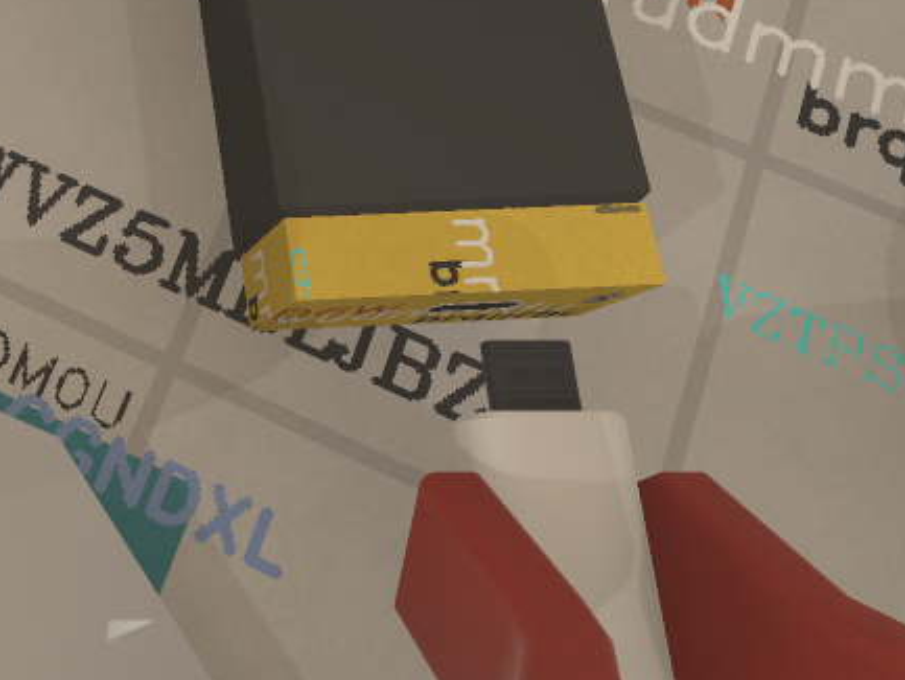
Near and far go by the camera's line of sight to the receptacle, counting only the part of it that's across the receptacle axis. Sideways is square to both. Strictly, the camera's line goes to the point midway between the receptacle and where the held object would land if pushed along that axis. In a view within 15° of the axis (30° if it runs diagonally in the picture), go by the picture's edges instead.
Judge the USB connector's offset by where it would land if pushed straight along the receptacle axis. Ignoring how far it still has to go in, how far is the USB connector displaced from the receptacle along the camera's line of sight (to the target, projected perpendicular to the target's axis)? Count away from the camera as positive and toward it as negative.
-2 mm
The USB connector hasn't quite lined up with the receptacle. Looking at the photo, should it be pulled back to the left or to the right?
It should be pulled back to the left.
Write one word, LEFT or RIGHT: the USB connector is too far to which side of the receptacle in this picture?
RIGHT
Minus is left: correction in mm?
-4 mm
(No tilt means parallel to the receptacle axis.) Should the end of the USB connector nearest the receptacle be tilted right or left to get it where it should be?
left
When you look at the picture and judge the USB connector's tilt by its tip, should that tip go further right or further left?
The tip should go further left.
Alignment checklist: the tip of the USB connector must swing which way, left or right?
left
